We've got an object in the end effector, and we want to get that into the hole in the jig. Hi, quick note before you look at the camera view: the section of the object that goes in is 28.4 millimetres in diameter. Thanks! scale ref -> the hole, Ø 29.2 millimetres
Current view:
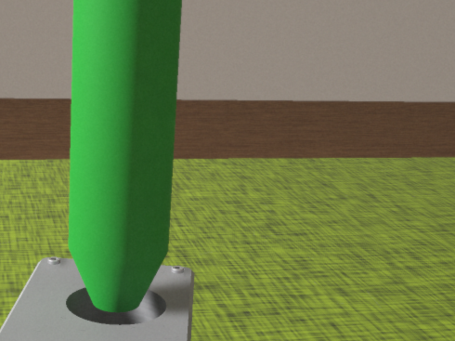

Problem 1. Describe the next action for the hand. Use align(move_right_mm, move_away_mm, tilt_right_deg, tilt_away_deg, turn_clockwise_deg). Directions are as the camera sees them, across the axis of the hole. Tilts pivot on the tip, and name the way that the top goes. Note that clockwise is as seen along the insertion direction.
align(0.0, -0.1, 0, 0, 0)
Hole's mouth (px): (116, 303)
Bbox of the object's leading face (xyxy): [92, 293, 139, 312]
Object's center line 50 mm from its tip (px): (122, 133)
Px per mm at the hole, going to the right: 3.5
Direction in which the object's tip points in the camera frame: [-0.04, 0.96, 0.27]
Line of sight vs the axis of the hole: 66.5°

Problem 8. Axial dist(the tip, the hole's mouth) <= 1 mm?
Yes
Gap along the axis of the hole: 0.2 mm
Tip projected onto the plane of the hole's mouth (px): (116, 303)
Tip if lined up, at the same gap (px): (116, 302)
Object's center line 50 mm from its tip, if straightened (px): (122, 133)
